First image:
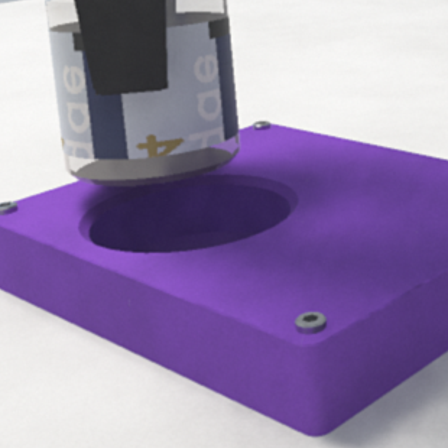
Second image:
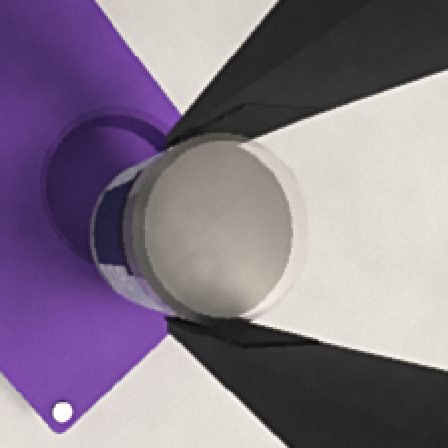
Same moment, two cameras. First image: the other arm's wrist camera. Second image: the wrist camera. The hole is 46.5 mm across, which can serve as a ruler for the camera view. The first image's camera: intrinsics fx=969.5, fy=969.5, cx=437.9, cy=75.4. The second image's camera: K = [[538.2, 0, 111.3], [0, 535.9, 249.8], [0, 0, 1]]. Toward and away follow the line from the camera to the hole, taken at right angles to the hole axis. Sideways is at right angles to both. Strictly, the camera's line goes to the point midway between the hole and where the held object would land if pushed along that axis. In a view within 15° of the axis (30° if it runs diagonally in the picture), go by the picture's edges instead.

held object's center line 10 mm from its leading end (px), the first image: (151, 125)
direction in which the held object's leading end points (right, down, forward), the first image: [0.05, 0.98, 0.16]
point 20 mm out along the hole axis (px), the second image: (143, 173)
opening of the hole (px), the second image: (122, 187)
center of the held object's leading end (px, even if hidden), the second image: (157, 235)
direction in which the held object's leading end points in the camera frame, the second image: [-0.26, 0.00, 0.97]
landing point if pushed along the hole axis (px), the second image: (149, 237)
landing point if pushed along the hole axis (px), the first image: (158, 192)

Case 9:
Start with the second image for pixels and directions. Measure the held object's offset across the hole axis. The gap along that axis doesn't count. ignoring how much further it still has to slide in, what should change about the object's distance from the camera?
make it closer

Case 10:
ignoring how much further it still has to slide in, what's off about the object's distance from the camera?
it's too far

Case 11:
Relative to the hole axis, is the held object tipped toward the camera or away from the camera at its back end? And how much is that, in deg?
2° toward

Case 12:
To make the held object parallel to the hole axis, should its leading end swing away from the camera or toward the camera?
toward
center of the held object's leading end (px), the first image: (155, 164)
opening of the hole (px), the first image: (191, 209)

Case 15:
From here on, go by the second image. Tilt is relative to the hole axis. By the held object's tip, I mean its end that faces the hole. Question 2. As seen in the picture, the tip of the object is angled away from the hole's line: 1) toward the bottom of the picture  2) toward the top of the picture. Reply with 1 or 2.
2

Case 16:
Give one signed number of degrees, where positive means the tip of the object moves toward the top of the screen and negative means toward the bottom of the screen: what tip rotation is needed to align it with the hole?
-3

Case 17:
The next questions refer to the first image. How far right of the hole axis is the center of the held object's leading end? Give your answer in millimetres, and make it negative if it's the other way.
-7.1

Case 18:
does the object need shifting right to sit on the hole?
yes
